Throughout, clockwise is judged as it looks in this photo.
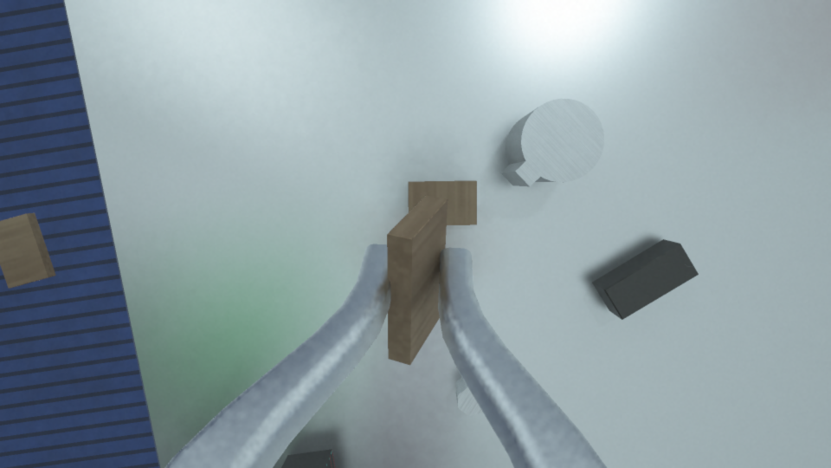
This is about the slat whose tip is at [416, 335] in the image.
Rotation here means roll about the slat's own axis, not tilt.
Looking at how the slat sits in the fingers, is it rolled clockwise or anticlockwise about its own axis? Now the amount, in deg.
Clockwise, 19 degrees
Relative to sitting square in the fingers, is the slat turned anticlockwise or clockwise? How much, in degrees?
Clockwise, 19 degrees
